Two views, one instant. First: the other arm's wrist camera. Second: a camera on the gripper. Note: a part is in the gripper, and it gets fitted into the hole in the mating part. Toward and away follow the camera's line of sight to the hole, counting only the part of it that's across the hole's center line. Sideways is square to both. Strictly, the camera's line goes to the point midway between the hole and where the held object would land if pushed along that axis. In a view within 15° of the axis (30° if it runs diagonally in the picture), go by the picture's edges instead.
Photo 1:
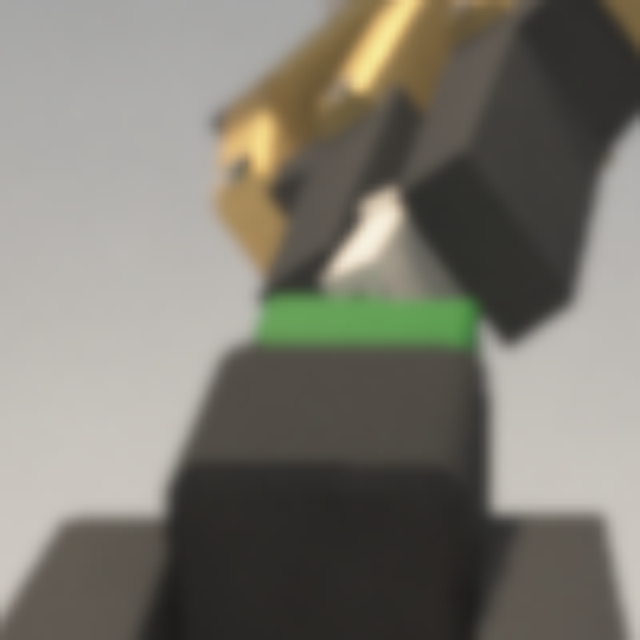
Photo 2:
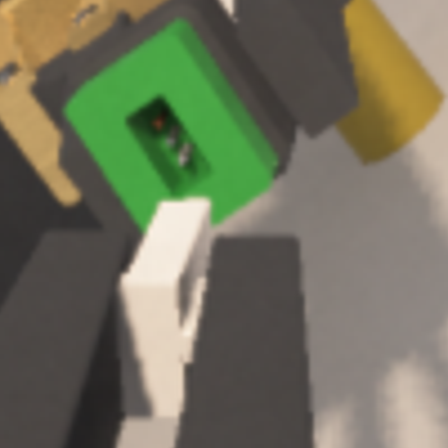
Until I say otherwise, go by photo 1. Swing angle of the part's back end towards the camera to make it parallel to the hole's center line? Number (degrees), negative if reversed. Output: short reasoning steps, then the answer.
Tip at [374, 324]
10 mm back along its center line: [403, 279]
If it were straight, that would be at [389, 270]
The difference has a component of 4.1 px farther from the camera
At about 10.43 px/mm, that's 4.1 / 10.43 = 0.4 mm
Its back end leans asin(0.4 / 10) = 2° that way, so its tip points closer to the camera
Answer: 2
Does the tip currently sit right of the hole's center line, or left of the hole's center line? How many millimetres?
2.3 mm left
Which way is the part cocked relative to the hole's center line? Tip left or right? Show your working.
Tip at [374, 324]
10 mm back along its center line: [403, 279]
If it were straight, that would be at [389, 270]
The difference has a component of 14.8 px right
At about 11.16 px/mm, that's 14.8 / 11.16 = 1.3 mm
Its back end leans asin(1.3 / 10) = 7° that way, so its tip points left
Answer: Left
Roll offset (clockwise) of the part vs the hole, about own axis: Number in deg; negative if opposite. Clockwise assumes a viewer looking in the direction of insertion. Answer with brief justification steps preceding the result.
Across its tip, its midline runs from [343, 271] to [405, 378]
Matched to the hole, that would run from [374, 264] to [374, 384]
So it's rolled about 31° clockwise
Answer: 31
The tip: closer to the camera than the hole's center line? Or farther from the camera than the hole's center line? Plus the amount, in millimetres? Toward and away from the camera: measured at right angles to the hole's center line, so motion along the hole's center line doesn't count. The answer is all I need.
6.1 mm farther
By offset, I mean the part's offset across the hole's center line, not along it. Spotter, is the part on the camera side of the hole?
No
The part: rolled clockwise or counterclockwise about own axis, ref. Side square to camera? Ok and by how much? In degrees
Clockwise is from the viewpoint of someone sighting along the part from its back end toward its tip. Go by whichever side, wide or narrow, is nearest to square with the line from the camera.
28 deg counterclockwise
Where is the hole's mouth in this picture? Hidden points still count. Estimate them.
[374, 436]
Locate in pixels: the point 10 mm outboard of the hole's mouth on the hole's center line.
[392, 367]
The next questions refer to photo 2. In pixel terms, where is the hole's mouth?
[168, 146]
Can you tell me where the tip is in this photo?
[189, 250]
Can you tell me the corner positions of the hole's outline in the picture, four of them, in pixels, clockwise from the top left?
[122, 119], [161, 92], [215, 172], [175, 200]
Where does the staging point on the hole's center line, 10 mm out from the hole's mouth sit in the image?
[154, 173]
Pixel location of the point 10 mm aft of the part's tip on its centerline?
[168, 304]
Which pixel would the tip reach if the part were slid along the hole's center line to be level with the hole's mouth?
[221, 165]
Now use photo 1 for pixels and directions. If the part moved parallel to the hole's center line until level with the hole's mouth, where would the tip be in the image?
[322, 501]
